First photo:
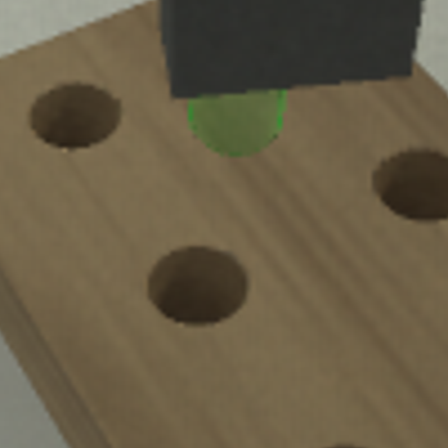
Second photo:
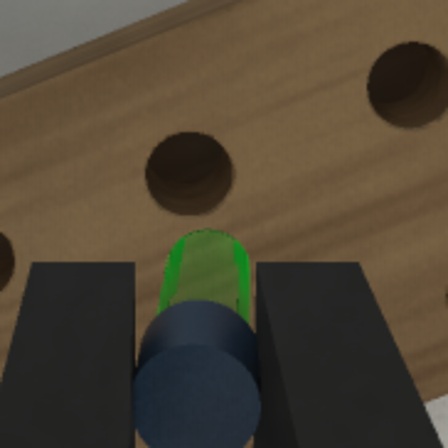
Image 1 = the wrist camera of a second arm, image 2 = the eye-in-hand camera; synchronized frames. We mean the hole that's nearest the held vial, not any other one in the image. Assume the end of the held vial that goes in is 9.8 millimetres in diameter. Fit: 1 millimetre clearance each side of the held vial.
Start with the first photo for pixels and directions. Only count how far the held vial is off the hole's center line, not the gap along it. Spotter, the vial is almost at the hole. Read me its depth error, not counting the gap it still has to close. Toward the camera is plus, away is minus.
-1 mm
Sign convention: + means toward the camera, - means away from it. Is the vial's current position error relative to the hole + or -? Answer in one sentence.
The error is -.
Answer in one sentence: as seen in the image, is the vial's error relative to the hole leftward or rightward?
Its error is rightward.
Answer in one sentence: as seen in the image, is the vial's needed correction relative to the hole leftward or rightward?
Its needed correction is leftward.
